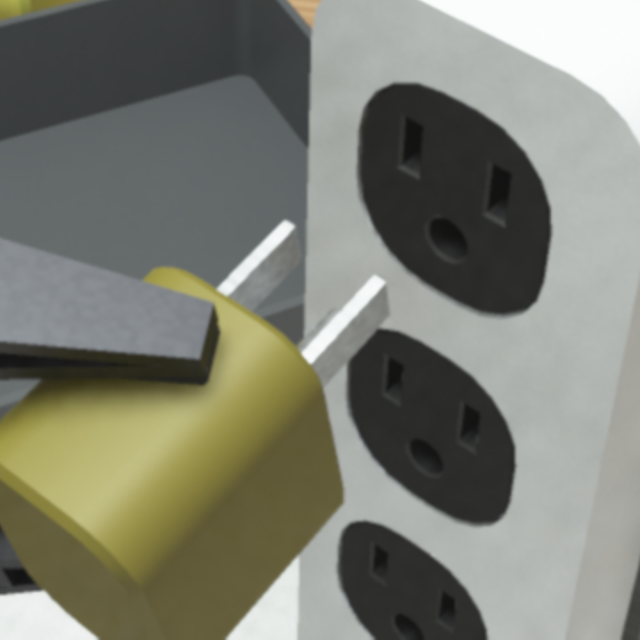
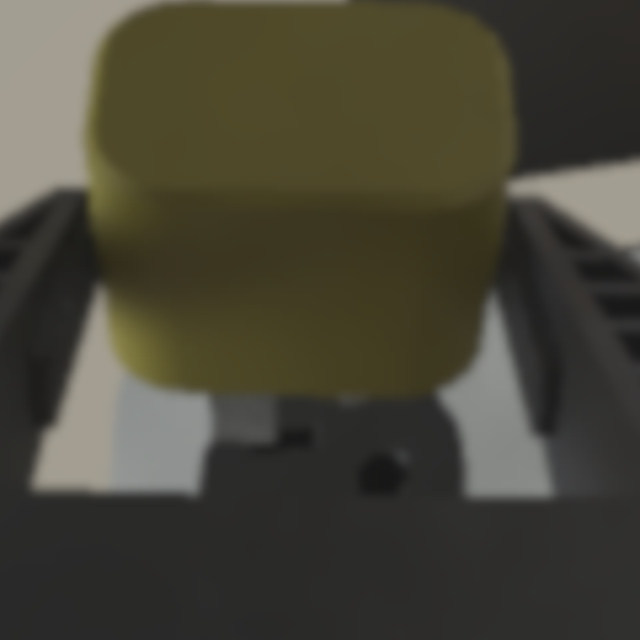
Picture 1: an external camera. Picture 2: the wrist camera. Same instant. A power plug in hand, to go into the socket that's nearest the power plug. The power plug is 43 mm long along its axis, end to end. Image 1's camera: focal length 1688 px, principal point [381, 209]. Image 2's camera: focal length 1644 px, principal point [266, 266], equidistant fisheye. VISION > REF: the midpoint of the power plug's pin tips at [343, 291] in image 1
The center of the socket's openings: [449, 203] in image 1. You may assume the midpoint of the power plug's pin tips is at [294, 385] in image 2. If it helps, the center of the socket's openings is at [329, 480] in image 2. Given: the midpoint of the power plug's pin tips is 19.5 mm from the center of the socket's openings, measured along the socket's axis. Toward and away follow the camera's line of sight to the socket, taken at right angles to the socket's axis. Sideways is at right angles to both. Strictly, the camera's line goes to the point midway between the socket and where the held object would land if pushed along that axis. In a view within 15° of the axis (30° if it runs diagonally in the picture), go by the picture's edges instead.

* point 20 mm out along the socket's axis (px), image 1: [341, 291]
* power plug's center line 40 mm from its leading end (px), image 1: [95, 557]
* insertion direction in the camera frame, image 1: [0.63, -0.49, 0.60]
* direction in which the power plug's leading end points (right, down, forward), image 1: [0.62, -0.65, 0.43]
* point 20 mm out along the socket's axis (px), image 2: [290, 383]
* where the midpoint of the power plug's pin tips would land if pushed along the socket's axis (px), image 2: [333, 479]
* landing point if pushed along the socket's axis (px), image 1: [449, 206]
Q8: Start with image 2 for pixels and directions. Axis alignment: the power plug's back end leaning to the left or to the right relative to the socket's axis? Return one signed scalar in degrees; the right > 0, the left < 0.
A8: 13
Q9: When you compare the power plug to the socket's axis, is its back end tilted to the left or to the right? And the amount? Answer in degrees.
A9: right, 13°
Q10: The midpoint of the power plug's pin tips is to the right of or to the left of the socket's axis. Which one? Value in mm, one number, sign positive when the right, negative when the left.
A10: 0.4
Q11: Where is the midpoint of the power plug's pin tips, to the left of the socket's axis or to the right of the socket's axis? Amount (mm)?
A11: right, 0.4 mm
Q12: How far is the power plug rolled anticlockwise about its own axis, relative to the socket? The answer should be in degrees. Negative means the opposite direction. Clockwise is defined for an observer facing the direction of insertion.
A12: -1
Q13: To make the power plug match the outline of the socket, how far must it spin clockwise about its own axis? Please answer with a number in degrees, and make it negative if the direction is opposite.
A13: -1
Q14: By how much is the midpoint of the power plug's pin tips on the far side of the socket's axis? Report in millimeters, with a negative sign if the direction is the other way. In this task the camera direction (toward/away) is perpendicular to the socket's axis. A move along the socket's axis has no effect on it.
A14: -0.1
